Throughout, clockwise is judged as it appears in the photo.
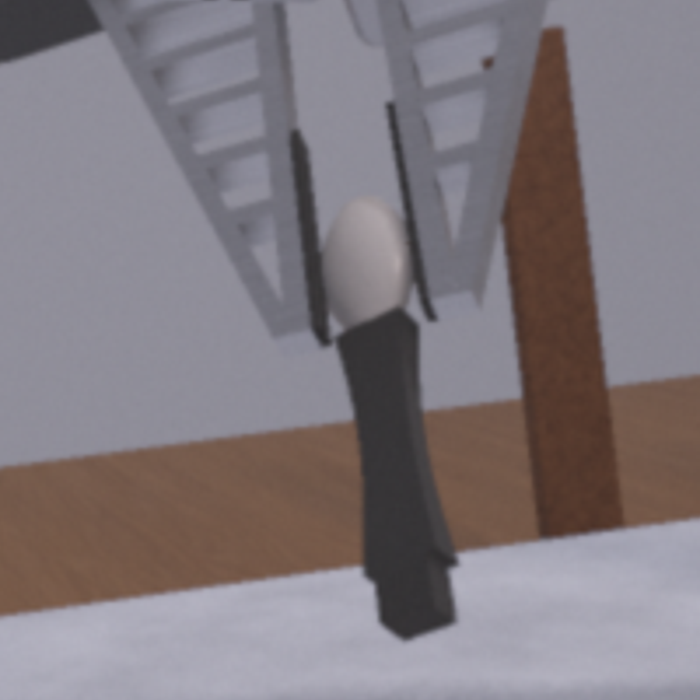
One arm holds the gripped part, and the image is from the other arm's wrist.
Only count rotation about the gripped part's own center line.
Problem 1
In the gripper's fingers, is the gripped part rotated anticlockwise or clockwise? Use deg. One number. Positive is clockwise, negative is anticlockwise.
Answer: -17
